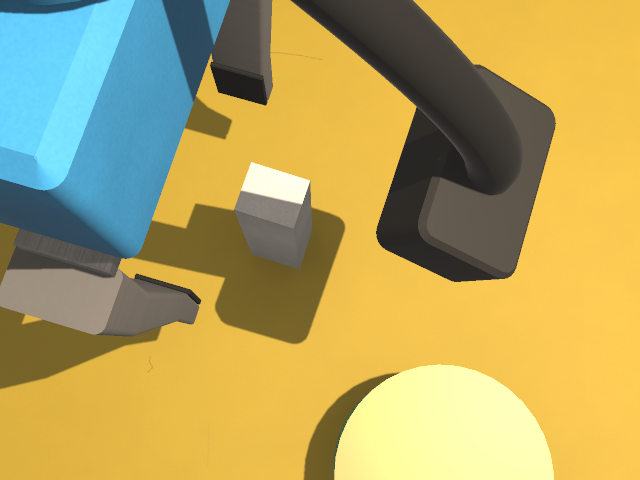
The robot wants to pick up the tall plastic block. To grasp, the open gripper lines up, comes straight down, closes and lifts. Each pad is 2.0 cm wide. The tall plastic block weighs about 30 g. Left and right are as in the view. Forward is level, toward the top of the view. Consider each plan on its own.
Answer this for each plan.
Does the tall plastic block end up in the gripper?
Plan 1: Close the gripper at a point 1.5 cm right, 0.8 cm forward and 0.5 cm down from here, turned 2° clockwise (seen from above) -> Yes.
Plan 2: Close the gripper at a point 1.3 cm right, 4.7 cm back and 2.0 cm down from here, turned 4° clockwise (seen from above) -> No.
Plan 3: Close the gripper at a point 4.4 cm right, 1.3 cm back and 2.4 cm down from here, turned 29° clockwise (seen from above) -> No.
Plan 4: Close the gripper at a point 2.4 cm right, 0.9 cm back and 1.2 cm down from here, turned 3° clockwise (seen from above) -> Yes.
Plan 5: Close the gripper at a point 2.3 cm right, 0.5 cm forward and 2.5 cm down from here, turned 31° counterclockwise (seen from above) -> Yes.
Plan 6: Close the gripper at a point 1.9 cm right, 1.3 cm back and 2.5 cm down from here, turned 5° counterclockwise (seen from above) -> Yes.
